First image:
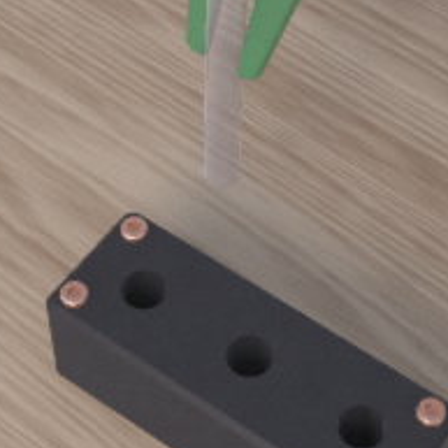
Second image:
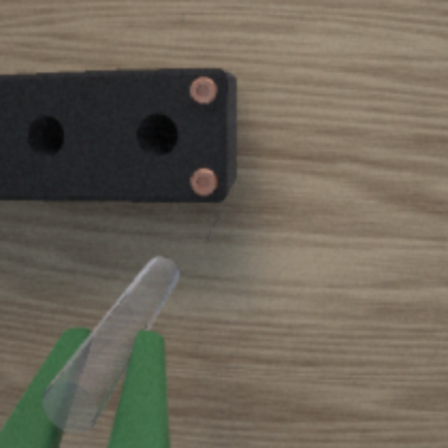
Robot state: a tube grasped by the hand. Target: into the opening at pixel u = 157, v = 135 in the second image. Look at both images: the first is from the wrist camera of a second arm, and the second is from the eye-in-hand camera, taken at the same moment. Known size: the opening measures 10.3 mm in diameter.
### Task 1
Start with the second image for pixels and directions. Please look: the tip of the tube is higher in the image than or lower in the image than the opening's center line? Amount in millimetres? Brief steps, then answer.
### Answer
Tip at [162, 272], opening at [157, 135]
Gap along the axis ≈ 6.4 mm
Pushed straight in, it lands at [167, 265]
Its miss has a component of 130.7 px down in the image
Scale that way ≈ 4.05 px/mm
Offset = 130.7 / 4.05 = 32.3 mm
=> 32.3 mm lower
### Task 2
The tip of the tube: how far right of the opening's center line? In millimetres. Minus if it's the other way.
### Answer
1.5
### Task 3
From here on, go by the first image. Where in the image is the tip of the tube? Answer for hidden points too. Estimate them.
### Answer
[221, 175]
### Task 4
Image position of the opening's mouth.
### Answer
[143, 289]
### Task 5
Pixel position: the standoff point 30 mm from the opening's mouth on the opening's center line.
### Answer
[139, 213]
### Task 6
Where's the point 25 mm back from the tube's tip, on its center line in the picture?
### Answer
[223, 108]
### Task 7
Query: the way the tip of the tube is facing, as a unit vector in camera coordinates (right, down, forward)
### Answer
[-0.04, 0.62, 0.78]
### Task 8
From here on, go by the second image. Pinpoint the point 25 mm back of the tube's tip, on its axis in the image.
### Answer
[137, 308]
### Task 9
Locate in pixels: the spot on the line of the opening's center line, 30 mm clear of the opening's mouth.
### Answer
[125, 145]
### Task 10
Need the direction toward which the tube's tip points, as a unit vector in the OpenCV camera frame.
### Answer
[0.01, -0.17, 0.99]
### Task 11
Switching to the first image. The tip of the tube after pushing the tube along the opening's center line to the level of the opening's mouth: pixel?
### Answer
[221, 191]
